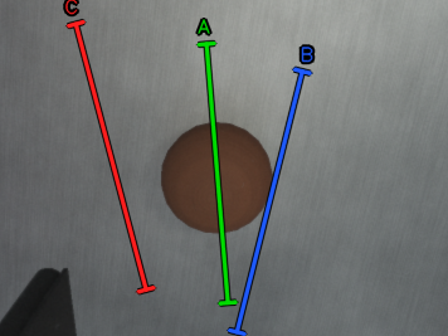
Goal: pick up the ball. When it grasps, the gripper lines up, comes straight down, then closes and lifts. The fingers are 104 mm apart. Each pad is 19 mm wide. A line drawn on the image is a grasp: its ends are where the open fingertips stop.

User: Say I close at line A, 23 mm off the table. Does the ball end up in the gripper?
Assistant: Yes
